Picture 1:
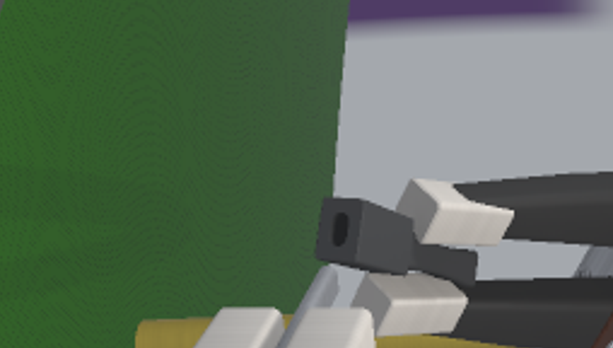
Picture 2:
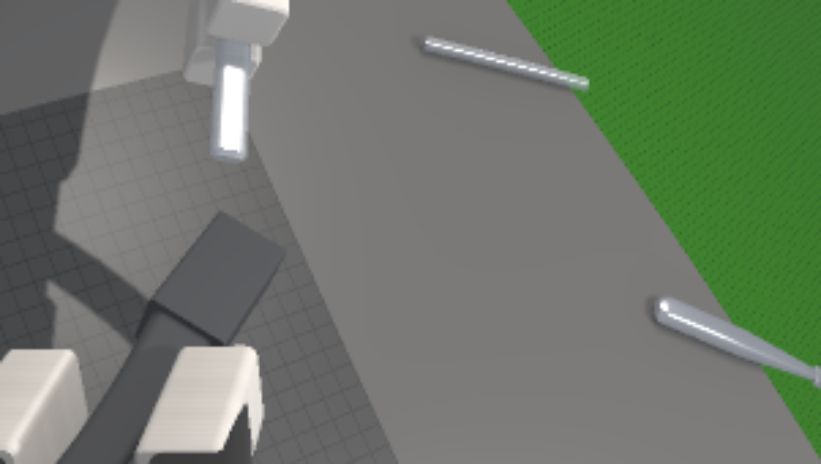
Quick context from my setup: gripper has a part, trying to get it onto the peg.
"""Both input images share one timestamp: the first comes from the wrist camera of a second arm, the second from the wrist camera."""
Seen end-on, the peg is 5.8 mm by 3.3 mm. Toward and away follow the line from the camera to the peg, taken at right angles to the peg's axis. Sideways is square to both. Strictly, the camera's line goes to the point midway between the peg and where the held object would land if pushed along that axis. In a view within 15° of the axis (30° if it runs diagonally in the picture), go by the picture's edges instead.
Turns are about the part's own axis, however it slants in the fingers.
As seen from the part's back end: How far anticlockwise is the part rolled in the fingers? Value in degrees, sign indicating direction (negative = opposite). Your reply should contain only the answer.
-29
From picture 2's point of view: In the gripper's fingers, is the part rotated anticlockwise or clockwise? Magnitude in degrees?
Clockwise, 29°
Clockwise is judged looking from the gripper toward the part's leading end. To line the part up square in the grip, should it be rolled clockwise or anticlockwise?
Anticlockwise
